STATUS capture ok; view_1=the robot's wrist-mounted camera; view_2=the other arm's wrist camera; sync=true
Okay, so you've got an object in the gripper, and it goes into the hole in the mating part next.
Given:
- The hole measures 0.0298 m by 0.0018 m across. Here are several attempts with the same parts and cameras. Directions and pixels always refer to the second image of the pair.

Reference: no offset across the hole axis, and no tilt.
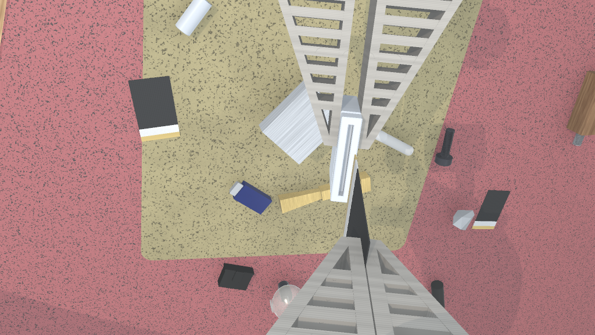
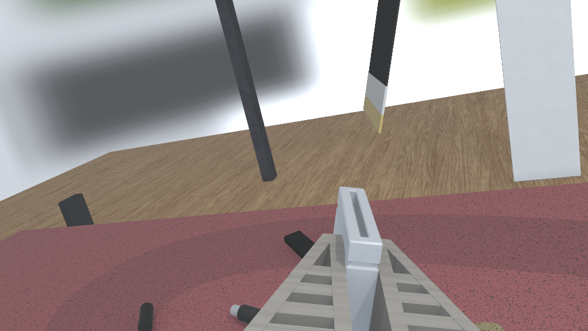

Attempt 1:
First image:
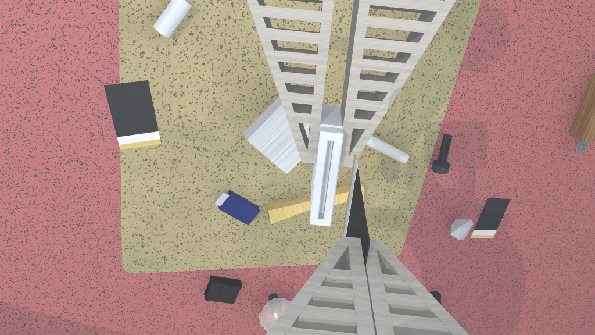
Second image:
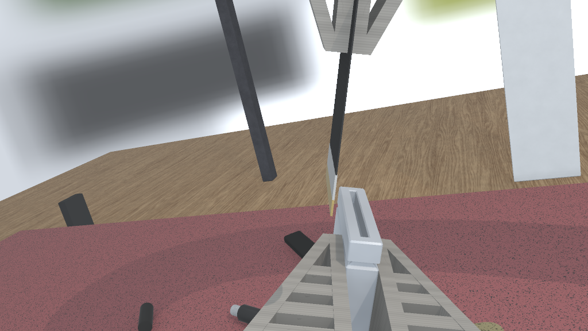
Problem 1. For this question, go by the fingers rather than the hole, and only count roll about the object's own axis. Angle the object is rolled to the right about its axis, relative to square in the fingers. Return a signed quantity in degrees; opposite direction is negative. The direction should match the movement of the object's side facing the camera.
0
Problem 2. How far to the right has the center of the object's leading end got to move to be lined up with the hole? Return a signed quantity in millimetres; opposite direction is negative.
8.1

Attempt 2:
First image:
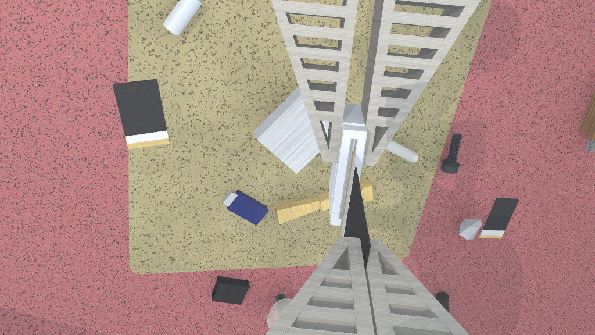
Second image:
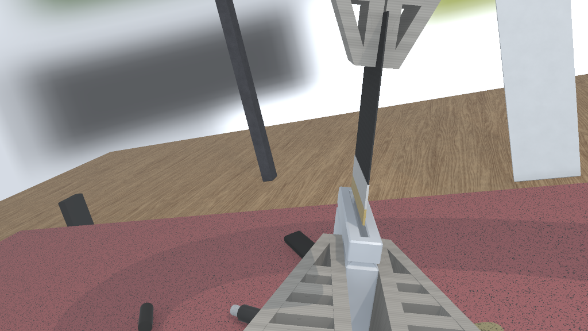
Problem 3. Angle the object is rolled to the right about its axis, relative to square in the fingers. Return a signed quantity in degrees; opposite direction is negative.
0
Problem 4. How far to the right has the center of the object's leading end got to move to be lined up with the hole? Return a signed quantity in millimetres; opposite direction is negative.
0.5

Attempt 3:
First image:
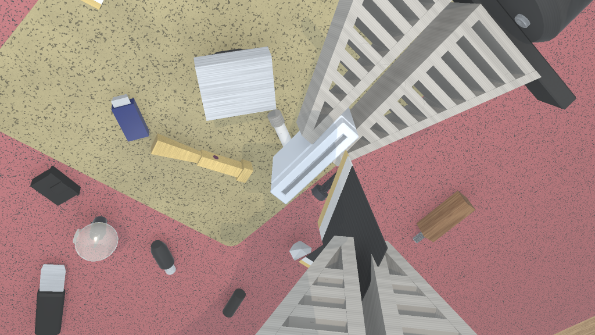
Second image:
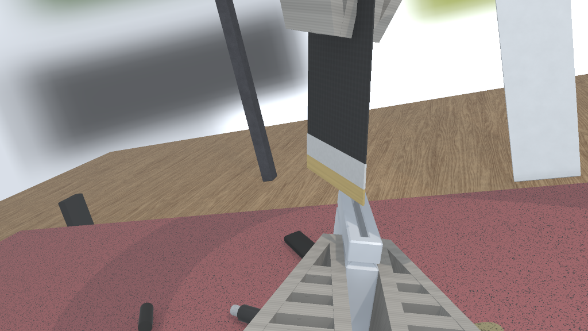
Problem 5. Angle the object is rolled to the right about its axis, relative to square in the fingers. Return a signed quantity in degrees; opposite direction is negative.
-12
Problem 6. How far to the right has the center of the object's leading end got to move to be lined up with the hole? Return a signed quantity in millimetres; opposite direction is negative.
7.3

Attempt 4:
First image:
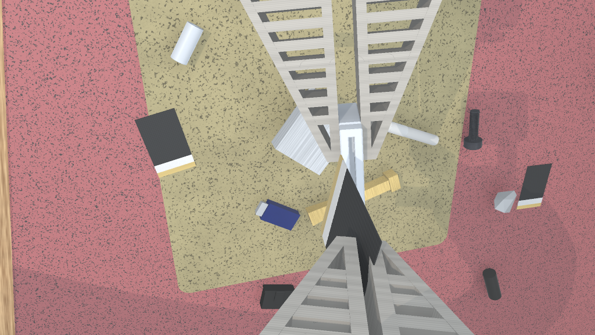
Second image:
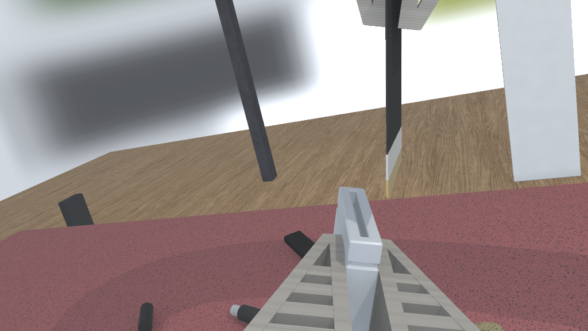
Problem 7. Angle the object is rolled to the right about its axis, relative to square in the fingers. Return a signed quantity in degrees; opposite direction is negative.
-6
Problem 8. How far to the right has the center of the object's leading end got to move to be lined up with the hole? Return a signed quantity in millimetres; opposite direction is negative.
-7.8
